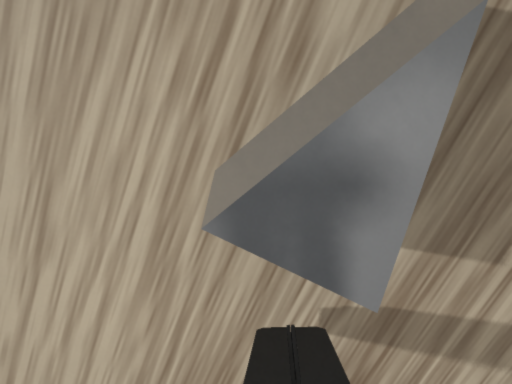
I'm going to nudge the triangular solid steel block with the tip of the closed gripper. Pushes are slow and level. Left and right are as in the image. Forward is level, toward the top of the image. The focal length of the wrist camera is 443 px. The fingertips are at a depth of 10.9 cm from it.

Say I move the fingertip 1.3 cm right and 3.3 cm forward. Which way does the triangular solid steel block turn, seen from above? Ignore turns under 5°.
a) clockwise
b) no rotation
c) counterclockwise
c
